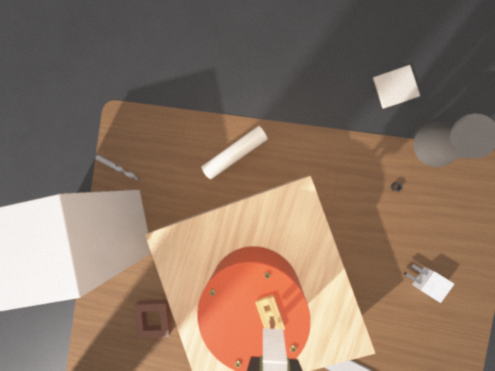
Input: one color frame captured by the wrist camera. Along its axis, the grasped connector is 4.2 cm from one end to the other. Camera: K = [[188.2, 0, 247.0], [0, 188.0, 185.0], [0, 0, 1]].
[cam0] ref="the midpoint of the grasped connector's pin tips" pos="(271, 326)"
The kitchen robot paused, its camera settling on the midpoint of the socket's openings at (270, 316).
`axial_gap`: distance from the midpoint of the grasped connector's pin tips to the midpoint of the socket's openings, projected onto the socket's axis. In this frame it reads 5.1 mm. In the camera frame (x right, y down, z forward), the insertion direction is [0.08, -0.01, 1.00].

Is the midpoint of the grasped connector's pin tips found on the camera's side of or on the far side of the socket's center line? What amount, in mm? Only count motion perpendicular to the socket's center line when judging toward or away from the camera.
Far side, 4.2 mm
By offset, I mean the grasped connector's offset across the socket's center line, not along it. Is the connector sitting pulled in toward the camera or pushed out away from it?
Pushed out away from the camera, 4.2 mm.
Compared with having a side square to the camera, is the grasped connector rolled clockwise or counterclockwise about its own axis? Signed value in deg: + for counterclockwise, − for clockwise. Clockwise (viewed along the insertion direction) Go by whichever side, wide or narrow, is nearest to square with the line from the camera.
-2
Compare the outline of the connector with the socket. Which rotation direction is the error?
Clockwise
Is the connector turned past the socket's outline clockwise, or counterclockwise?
clockwise
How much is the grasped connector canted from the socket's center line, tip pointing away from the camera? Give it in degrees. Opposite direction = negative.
0
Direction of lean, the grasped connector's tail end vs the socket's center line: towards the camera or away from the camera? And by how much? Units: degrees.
0°
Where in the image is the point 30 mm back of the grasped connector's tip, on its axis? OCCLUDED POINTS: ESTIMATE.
(274, 364)
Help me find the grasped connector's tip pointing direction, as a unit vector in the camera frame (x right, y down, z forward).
[0.08, -0.01, 1.00]
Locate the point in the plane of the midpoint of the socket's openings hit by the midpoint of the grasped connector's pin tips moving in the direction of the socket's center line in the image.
(271, 321)
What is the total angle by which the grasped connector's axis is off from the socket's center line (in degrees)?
0°
